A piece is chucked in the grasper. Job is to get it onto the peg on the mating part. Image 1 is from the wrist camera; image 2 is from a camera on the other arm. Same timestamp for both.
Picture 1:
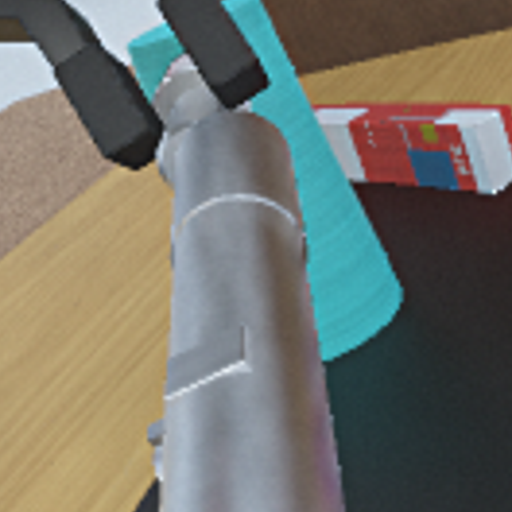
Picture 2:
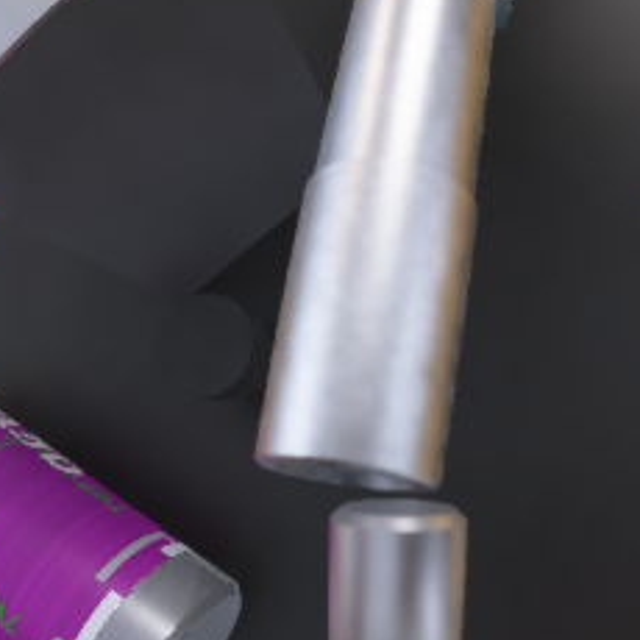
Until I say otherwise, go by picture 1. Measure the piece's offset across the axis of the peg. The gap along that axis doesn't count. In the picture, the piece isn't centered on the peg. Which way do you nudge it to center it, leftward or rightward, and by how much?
Leftward, 4.5 mm

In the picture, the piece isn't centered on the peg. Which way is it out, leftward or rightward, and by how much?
Rightward, 4.5 mm

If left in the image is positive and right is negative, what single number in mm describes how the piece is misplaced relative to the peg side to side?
-4.5 mm

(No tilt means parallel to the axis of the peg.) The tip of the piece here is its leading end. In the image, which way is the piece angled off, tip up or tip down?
Tip up

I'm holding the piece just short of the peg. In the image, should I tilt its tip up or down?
Down

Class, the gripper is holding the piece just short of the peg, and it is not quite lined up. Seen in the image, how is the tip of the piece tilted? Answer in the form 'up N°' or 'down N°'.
up 15°
